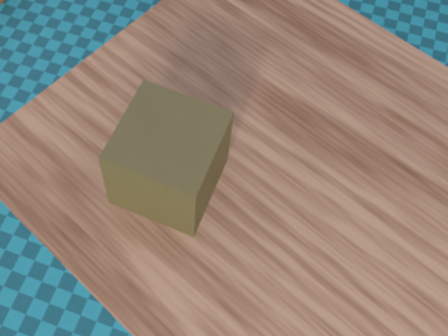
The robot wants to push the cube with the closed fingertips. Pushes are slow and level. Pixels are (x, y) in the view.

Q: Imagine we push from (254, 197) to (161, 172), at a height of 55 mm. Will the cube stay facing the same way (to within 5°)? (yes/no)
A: no
